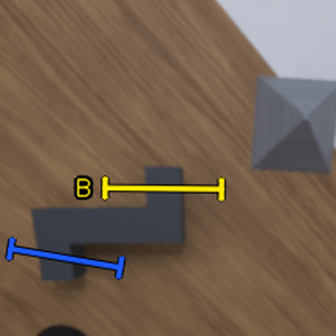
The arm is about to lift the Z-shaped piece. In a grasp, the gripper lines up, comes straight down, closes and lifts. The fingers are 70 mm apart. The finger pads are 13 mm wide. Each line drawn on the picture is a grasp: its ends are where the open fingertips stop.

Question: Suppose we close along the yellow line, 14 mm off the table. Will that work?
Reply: Yes.
